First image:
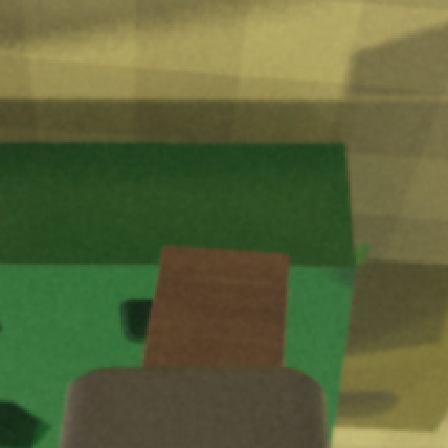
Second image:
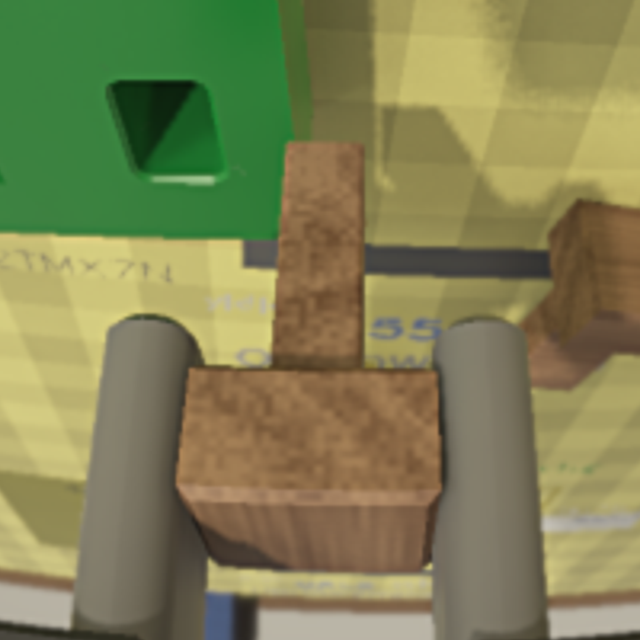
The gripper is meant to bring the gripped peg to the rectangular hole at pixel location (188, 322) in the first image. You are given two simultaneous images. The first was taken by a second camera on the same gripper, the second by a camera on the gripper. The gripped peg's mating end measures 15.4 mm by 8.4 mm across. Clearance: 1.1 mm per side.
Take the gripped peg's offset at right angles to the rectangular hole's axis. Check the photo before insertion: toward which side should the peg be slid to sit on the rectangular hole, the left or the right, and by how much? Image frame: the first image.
The left, 4.5 mm
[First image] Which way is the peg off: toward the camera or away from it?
Toward the camera, 17.8 mm.
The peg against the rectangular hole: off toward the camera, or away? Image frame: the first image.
toward the camera
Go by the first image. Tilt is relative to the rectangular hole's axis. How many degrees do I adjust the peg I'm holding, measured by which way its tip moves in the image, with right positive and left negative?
-4°
